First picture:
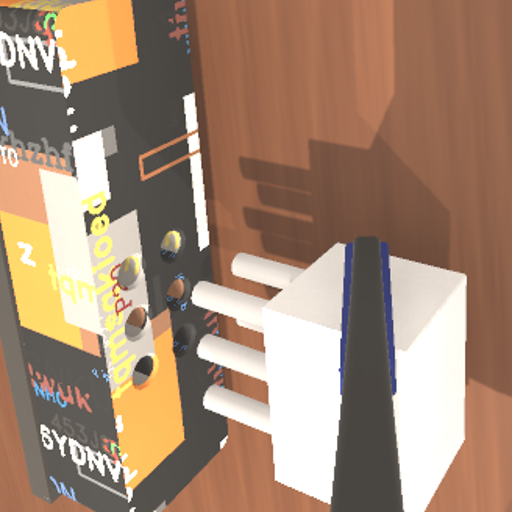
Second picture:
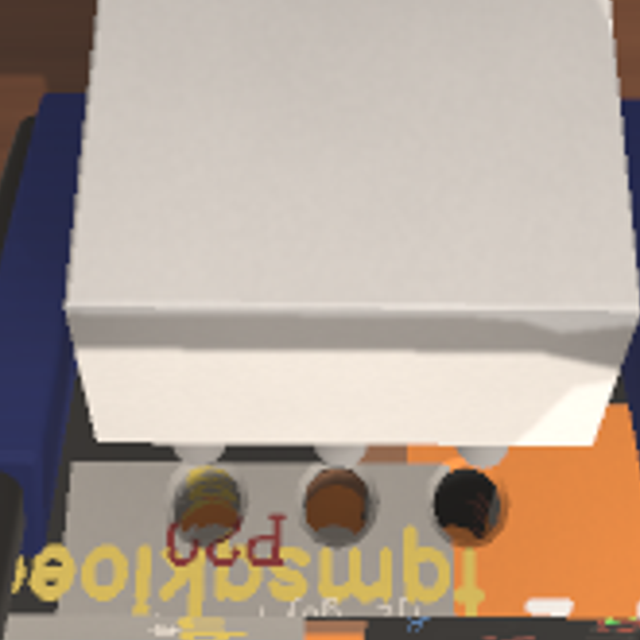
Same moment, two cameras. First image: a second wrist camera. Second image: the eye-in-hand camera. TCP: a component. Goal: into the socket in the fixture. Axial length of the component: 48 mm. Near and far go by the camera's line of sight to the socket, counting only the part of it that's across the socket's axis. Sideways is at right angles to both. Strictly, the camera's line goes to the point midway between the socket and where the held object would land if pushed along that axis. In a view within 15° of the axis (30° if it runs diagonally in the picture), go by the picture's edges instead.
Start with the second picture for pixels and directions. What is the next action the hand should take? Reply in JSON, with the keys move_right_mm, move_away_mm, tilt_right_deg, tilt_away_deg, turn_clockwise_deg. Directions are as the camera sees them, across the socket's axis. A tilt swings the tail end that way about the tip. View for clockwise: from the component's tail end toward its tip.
{"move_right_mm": 0.0, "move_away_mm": -0.1, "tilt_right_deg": 0, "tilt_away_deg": 0, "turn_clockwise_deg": 0}
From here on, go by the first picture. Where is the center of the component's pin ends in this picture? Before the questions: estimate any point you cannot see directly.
[225, 329]
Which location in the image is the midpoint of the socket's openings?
[159, 307]
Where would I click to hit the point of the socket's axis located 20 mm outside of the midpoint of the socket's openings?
[233, 332]
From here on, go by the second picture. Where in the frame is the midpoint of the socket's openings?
[337, 431]
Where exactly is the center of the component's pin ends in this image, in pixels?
[341, 363]
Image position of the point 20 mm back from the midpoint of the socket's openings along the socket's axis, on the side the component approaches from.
[341, 356]
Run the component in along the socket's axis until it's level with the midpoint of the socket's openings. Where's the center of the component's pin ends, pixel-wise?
[337, 429]
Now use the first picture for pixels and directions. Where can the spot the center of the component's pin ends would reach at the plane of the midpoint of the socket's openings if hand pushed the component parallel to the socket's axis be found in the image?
[159, 307]
